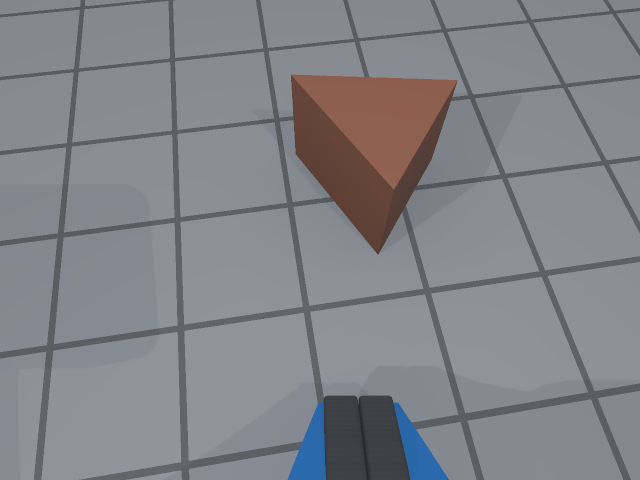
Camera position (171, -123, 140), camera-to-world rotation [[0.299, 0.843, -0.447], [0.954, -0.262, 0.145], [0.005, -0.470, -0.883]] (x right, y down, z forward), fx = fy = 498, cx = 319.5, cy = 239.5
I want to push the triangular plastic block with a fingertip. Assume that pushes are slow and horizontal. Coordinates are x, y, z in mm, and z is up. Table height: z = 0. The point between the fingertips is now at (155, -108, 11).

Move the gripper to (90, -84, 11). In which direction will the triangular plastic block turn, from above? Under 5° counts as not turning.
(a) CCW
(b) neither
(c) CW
a
